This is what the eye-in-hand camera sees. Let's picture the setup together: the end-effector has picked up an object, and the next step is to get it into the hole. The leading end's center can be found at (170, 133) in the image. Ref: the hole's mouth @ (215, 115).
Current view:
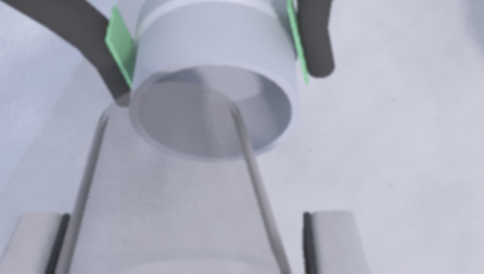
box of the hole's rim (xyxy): [137, 65, 292, 157]
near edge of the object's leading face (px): (171, 81)
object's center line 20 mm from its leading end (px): (172, 214)
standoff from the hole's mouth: 9.0 mm
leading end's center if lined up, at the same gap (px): (214, 147)
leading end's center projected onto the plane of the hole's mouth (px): (173, 101)
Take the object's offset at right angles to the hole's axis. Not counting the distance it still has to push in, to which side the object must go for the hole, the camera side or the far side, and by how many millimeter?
To the far side, 5.1 mm.
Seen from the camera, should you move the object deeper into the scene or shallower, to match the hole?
Deeper
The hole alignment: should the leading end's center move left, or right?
right
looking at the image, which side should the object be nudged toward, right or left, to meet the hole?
right
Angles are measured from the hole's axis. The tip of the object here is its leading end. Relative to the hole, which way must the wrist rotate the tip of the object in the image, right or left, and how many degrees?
Right, 5 degrees
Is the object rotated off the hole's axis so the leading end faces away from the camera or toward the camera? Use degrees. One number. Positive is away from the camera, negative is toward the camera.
5
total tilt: 7°
